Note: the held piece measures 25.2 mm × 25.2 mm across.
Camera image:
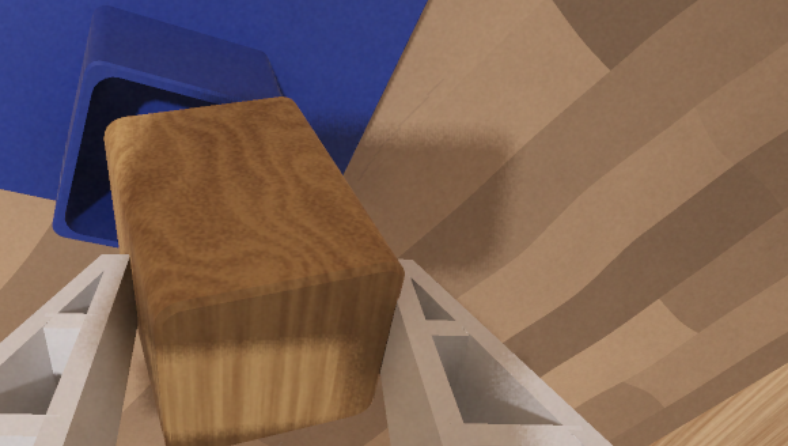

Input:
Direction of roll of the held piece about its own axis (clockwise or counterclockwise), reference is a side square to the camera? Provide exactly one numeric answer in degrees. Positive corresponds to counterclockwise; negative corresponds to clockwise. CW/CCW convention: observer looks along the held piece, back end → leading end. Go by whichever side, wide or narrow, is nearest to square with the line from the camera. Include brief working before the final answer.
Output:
Across its leading end, its midline runs from (116, 199) to (287, 173)
Square to the camera, that would run from (123, 219) to (285, 152)
So it's rolled about 17° clockwise
Answer: -17

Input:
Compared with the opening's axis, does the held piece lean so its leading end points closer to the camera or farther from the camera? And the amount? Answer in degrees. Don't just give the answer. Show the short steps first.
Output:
Leading end at (204, 185)
30 mm back along its center line: (271, 349)
If it were straight, that would be at (225, 339)
The difference has a component of 17.6 px farther from the camera
At about 6.68 px/mm, that's 17.6 / 6.68 = 2.6 mm
Its back end leans asin(2.6 / 30) = 5° that way, so its leading end points closer to the camera
Answer: 5 degrees closer

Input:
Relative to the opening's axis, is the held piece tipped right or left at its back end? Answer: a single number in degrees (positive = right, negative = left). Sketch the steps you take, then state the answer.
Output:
Leading end at (204, 185)
30 mm back along its center line: (271, 349)
If it were straight, that would be at (225, 339)
The difference has a component of 46.4 px right
At about 9.42 px/mm, that's 46.4 / 9.42 = 4.9 mm
Its back end leans asin(4.9 / 30) = 9° that way, so its leading end points left
Answer: 9

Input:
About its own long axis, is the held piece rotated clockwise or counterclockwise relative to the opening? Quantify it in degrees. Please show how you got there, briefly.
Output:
Across its leading end, its midline runs from (116, 199) to (287, 173)
Matched to the opening, that would run from (118, 175) to (281, 195)
So it's rolled about 19° counterclockwise
Answer: 19 degrees counterclockwise

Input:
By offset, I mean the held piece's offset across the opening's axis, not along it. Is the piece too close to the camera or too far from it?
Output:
Too close
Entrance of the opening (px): (167, 177)
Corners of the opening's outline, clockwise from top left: (96, 71), (282, 121), (224, 263), (61, 230)
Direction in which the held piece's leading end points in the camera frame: [-0.28, -0.67, 0.68]
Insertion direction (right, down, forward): [-0.12, -0.63, 0.77]
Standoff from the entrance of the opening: 5.9 mm
